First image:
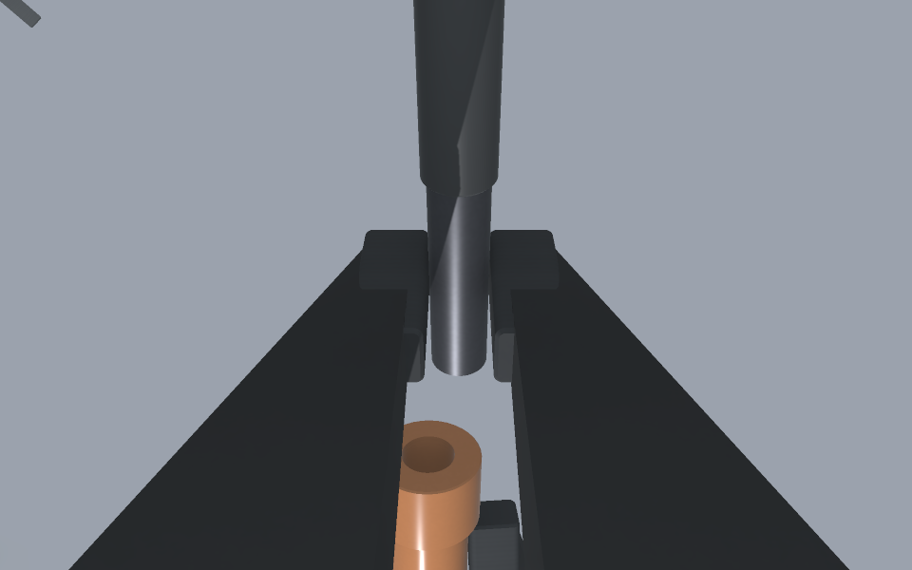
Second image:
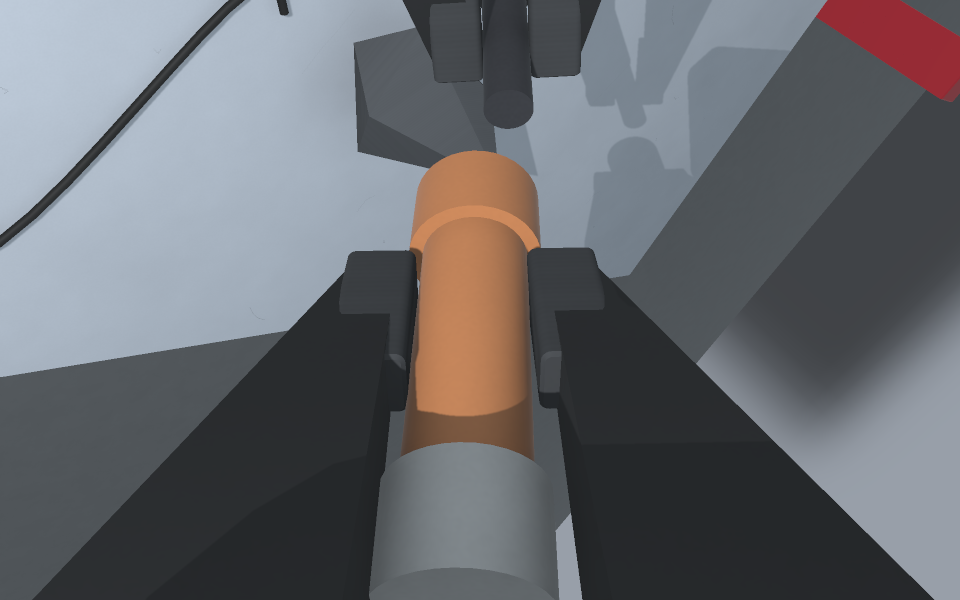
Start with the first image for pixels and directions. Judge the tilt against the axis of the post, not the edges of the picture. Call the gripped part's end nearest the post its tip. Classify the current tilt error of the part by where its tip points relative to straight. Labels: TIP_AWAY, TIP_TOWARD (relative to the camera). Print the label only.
TIP_AWAY

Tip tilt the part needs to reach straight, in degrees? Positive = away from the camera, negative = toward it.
-10.3°

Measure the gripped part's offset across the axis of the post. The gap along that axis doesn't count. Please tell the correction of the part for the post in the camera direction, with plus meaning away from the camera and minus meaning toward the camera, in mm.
+1.5 mm

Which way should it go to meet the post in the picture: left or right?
Right

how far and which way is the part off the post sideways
5.9 mm left

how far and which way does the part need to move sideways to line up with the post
5.9 mm right
